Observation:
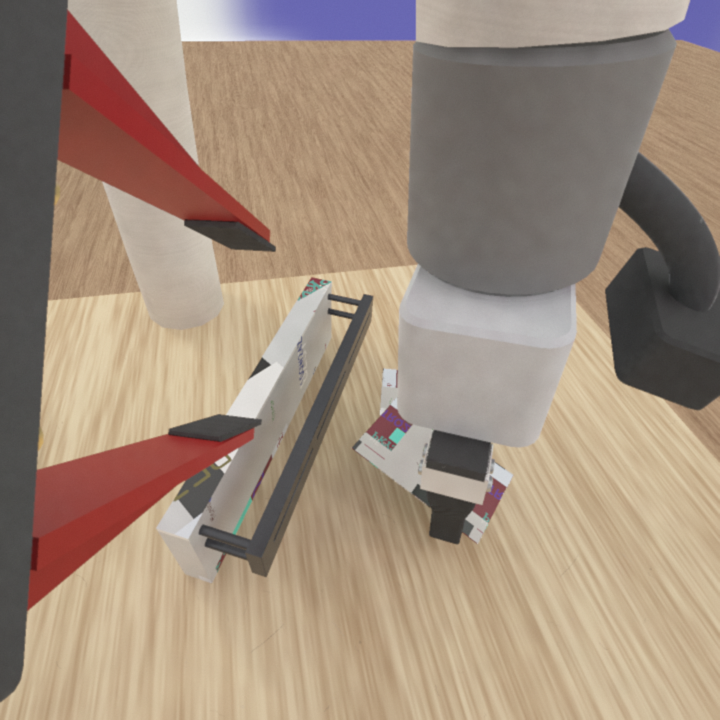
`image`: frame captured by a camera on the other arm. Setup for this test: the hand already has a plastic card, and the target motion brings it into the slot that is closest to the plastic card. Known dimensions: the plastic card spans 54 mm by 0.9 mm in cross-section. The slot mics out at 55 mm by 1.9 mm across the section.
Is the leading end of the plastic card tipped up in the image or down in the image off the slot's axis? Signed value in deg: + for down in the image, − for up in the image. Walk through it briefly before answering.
Leading end at [376, 420]
50 mm back along its center line: [443, 468]
If it were straight, that would be at [455, 440]
The difference has a component of 30.2 px down in the image
At about 1.68 px/mm, that's 30.2 / 1.68 = 18.0 mm
Its tail end leans asin(18.0 / 50) = 21° that way, so its leading end points up in the image
Answer: -21

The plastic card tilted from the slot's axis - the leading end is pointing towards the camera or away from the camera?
Away

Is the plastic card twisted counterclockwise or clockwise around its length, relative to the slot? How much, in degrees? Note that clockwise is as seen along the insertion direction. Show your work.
Across its leading end, its midline runs from [352, 446] to [397, 396]
Matched to the slot, that would run from [352, 447] to [397, 395]
So it's rolled about 2° clockwise
Answer: Clockwise, 2 degrees
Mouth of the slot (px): [332, 402]
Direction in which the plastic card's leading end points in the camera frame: [-0.79, -0.55, 0.27]
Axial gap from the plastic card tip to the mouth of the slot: 28.6 mm
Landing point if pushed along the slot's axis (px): [333, 408]
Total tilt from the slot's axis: 22 degrees
